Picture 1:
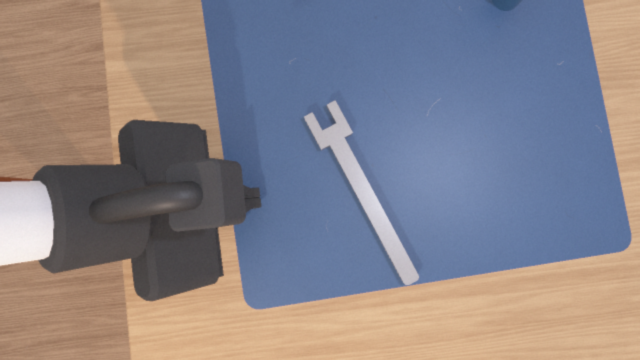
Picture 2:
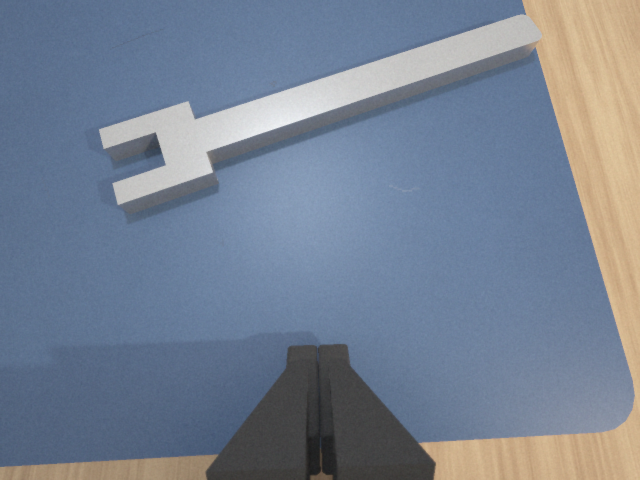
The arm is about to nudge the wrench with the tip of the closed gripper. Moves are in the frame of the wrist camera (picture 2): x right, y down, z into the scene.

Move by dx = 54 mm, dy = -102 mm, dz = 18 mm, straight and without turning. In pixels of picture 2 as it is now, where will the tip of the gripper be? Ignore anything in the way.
(480, 34)

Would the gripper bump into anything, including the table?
No.

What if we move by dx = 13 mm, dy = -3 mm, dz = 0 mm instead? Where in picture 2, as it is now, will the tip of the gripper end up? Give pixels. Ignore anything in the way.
(364, 350)

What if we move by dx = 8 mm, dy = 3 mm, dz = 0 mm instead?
(346, 373)
